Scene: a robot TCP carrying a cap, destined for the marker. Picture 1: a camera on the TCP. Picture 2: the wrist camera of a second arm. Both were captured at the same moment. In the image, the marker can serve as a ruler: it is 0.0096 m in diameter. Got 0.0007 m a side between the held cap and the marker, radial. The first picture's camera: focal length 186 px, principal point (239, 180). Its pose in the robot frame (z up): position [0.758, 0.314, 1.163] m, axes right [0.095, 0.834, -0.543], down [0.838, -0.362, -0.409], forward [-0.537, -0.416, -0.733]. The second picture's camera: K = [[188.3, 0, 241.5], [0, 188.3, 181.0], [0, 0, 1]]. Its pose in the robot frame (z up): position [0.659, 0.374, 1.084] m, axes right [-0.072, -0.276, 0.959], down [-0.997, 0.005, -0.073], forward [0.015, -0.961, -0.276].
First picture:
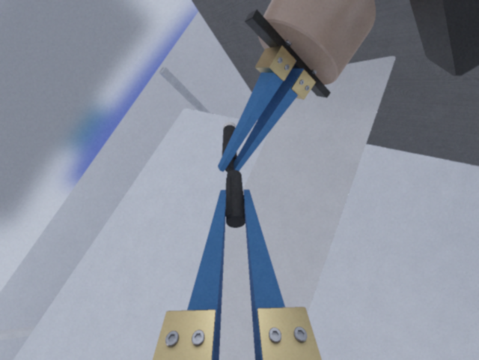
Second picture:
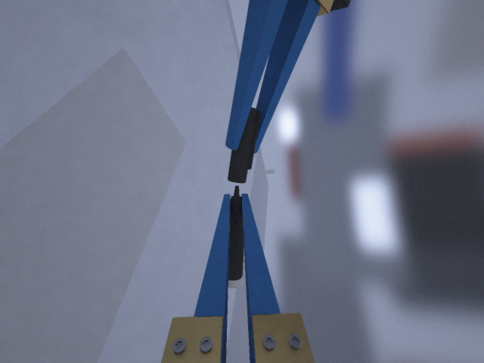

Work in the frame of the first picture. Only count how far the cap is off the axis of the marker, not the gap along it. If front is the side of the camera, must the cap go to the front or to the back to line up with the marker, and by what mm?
To the back, 5.2 mm.
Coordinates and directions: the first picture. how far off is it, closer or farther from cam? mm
closer, 5.2 mm
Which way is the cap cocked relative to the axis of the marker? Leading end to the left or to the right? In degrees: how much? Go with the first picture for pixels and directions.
1° left
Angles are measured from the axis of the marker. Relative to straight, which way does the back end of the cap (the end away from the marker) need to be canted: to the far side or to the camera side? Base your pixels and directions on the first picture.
Far side
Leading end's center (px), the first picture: (234, 175)
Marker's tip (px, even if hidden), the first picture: (229, 176)
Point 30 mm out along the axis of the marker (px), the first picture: (228, 203)
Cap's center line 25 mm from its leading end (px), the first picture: (234, 195)
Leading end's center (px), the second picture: (236, 181)
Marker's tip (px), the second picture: (237, 185)
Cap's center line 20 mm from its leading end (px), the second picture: (240, 154)
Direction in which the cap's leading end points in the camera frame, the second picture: [-0.15, 0.97, 0.17]
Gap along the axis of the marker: 3.6 mm
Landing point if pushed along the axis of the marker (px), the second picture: (236, 186)
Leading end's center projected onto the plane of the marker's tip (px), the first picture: (234, 172)
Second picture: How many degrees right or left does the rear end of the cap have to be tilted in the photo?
6° left.
